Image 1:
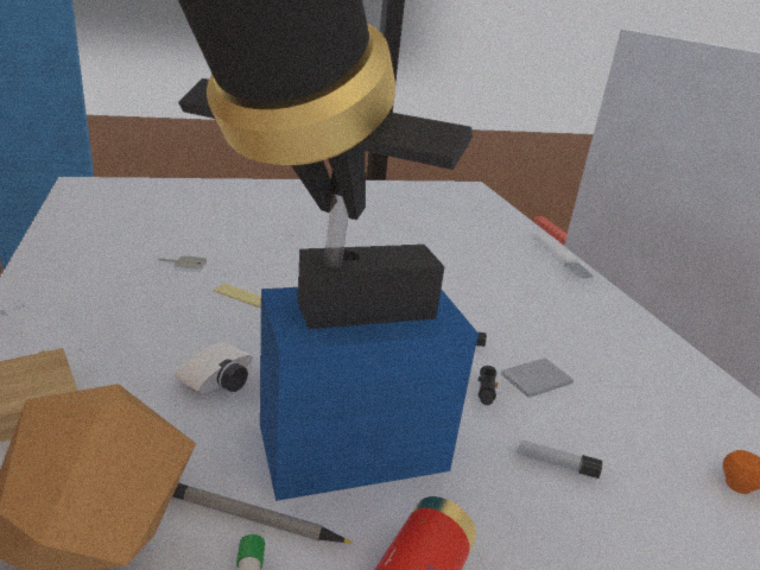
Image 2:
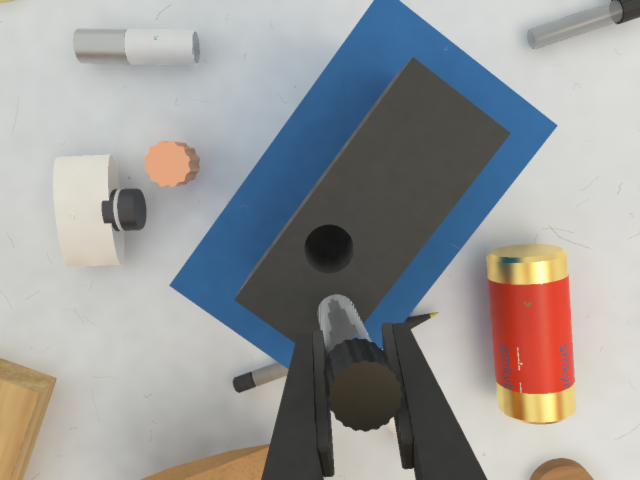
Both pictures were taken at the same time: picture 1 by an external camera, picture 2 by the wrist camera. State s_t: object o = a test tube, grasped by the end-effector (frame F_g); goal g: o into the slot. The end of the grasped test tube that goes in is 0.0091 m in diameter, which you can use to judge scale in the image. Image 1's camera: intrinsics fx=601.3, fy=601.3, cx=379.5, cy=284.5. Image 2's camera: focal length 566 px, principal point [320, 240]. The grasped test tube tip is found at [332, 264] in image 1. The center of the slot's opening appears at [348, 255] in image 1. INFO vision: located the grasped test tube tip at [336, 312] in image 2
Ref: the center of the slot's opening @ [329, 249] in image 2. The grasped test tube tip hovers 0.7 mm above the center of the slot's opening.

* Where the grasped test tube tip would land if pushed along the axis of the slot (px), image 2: [336, 311]
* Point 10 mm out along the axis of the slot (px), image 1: [350, 237]
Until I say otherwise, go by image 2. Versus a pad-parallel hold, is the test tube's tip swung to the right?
No
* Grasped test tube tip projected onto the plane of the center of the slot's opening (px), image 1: [332, 265]
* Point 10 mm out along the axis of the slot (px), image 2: [330, 256]
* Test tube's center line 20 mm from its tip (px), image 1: [337, 227]
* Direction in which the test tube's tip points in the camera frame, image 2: [-0.06, -0.13, 0.99]
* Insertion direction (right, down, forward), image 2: [0.00, -0.14, 0.99]
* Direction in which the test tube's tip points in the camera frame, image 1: [-0.15, 0.87, 0.48]
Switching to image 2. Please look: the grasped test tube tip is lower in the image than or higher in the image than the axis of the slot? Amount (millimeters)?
Lower, 15.0 mm
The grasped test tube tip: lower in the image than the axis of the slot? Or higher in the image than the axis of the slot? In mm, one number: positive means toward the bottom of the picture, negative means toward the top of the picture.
15.0
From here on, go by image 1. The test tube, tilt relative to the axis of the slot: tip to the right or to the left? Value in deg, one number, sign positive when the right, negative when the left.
-3
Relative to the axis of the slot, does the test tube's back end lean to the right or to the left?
Right
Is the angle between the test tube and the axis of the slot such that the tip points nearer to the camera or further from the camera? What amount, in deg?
Further, 2°
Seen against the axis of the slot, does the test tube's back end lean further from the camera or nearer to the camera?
Nearer
